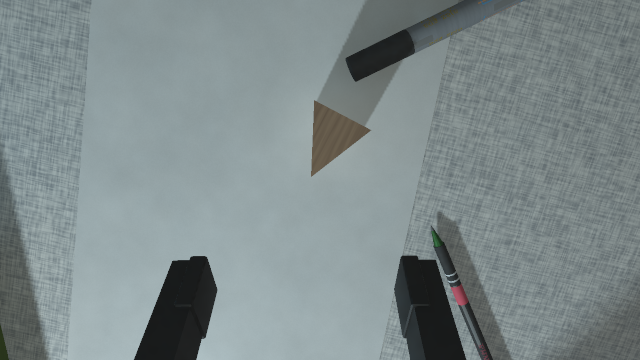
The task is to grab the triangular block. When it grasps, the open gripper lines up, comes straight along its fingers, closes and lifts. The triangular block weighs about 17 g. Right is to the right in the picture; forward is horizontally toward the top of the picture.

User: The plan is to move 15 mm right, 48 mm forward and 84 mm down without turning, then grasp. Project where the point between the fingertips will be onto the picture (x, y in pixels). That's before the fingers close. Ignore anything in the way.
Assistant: (336, 141)

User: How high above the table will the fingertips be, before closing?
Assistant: 25 mm

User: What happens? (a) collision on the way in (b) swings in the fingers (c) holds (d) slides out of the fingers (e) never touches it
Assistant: c

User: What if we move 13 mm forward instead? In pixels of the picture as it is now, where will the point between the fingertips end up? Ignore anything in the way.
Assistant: (304, 242)

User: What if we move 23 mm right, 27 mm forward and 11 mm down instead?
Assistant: (360, 201)

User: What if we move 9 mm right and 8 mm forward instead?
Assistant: (326, 253)

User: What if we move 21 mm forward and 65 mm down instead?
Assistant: (309, 192)

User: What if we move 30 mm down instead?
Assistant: (307, 247)

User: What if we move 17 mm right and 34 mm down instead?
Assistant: (342, 244)

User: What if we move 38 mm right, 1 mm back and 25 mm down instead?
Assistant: (388, 253)

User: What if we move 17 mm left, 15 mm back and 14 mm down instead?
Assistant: (268, 291)
